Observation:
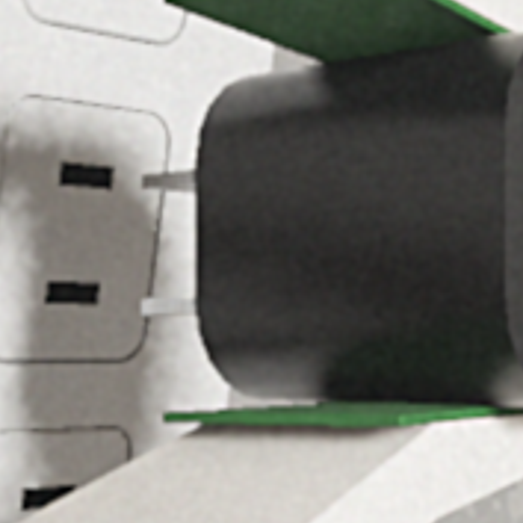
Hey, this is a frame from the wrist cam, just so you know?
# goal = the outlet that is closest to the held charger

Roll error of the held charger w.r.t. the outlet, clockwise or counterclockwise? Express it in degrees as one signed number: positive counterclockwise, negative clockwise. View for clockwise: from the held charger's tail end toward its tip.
0

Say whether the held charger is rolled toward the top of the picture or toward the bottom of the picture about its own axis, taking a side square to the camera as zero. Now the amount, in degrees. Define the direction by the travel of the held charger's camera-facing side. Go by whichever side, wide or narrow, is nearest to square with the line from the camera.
6° up

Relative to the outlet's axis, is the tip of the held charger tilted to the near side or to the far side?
far side

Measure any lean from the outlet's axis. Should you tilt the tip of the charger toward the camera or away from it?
toward

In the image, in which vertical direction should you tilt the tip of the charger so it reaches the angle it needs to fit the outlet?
Up

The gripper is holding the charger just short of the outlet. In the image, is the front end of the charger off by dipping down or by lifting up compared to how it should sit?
down

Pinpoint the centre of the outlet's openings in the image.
(79, 234)

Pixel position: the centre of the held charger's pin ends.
(163, 245)

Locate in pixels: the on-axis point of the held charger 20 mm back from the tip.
(302, 236)

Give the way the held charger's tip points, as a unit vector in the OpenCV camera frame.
[-0.75, 0.00, 0.66]

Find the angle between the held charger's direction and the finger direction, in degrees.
72

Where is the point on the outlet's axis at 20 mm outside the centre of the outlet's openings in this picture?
(207, 262)

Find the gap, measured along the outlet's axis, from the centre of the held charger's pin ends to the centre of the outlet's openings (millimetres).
12.6

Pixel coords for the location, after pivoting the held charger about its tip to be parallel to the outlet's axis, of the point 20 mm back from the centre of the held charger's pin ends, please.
(303, 276)

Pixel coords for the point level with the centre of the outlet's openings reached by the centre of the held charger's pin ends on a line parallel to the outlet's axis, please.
(85, 228)

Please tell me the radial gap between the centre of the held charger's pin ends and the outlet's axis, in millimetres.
0.9
